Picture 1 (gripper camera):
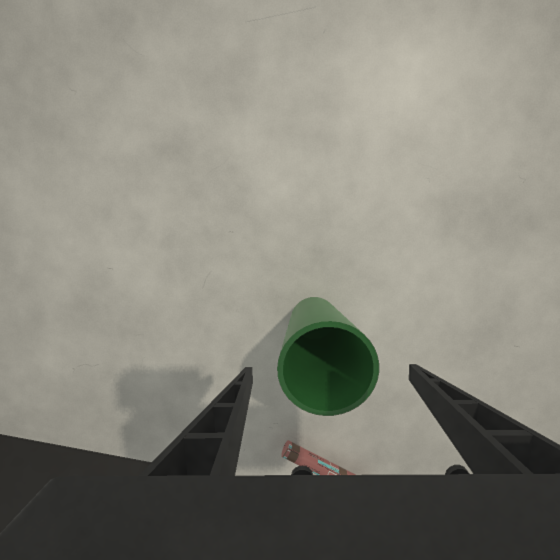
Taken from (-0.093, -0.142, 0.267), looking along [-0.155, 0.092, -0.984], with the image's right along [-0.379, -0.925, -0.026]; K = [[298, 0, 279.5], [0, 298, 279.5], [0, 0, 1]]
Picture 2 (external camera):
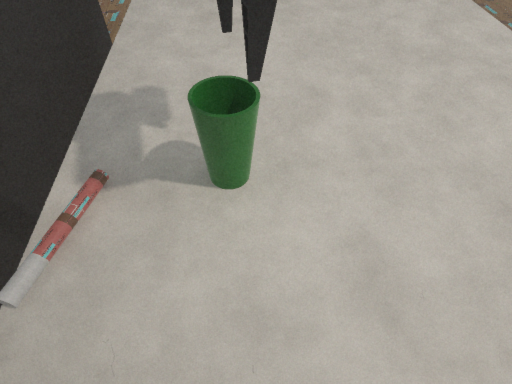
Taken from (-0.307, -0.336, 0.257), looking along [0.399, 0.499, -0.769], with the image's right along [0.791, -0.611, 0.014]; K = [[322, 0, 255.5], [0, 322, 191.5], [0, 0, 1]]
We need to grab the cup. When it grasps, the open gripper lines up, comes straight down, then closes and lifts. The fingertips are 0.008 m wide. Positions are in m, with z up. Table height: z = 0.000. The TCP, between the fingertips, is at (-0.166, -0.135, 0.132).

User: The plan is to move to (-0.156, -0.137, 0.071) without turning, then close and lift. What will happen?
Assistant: It slips out as the fingers close.
